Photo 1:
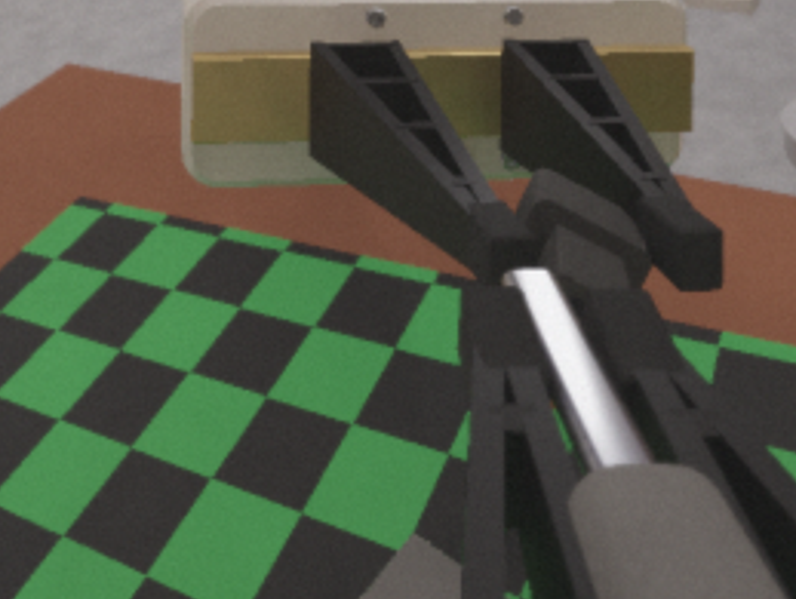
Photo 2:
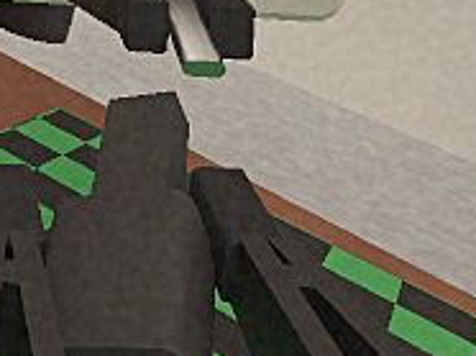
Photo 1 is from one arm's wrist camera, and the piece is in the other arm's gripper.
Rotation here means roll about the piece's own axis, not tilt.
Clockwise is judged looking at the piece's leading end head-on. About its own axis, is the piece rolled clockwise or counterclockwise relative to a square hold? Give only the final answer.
Clockwise
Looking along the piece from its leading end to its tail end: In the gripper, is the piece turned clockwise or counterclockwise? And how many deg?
Clockwise, 26°
